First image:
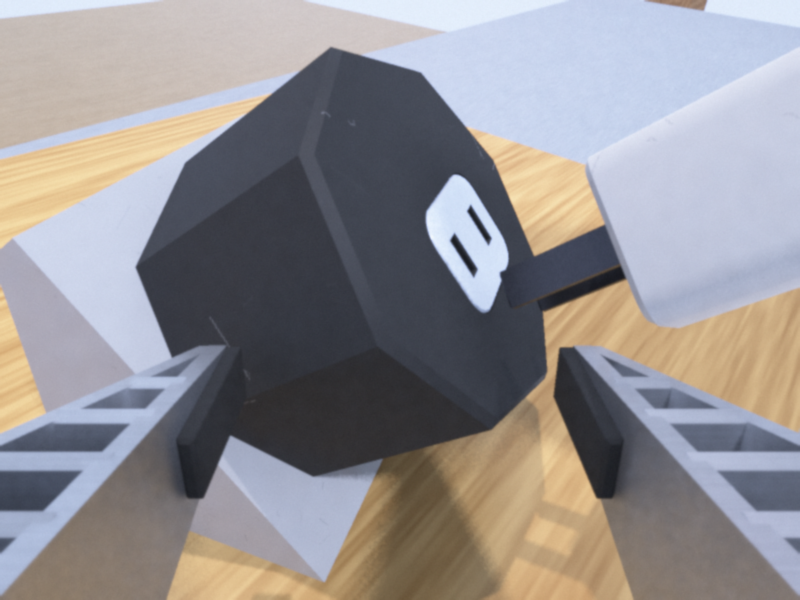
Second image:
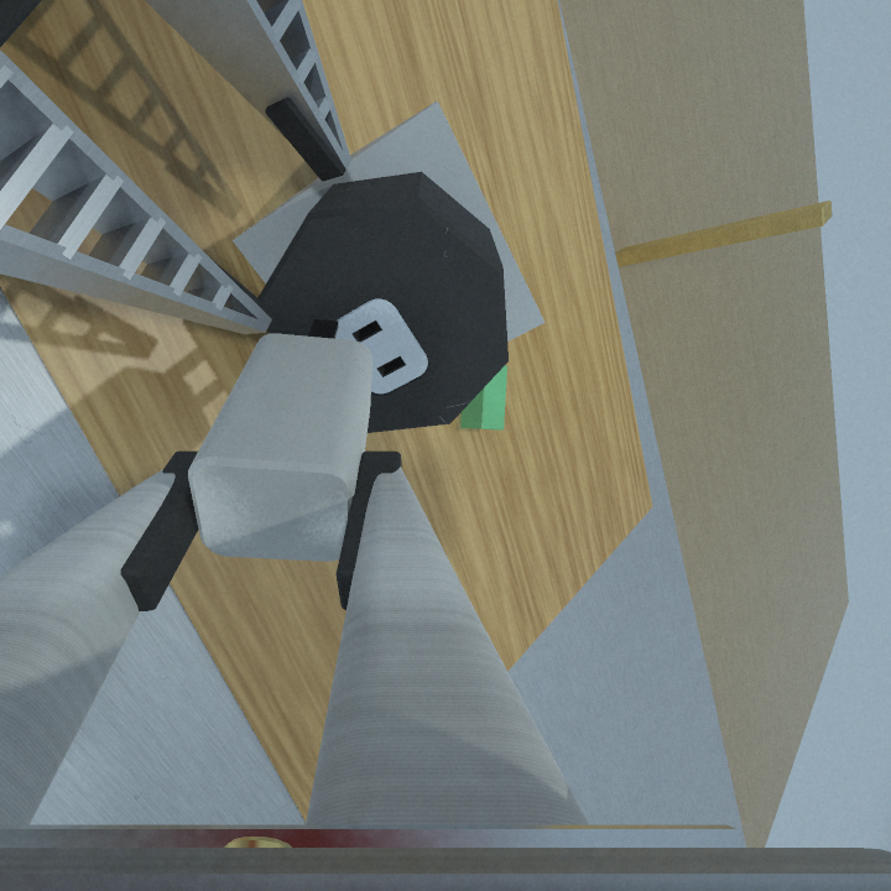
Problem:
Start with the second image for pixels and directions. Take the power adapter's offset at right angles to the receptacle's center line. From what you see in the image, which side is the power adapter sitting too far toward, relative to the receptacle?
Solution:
The left
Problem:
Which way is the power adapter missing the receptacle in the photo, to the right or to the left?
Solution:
It's missing it to the left.
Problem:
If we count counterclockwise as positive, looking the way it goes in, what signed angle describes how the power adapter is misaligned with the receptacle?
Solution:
-36.6°
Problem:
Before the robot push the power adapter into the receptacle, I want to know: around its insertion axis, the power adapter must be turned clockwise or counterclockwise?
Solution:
Counterclockwise
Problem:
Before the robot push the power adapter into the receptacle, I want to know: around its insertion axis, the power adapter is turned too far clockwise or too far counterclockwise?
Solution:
Too far clockwise
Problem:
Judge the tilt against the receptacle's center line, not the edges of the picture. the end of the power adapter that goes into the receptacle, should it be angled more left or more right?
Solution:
right
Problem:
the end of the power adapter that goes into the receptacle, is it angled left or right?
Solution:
left
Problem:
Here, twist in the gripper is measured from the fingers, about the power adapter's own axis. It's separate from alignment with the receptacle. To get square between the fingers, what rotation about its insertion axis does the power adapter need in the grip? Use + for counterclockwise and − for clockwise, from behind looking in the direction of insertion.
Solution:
7.0°
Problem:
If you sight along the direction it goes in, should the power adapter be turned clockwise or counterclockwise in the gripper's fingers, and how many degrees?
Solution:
Counterclockwise, 7.0 degrees
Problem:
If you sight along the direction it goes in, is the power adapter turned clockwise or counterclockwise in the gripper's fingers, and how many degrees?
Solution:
Clockwise, 7.0 degrees
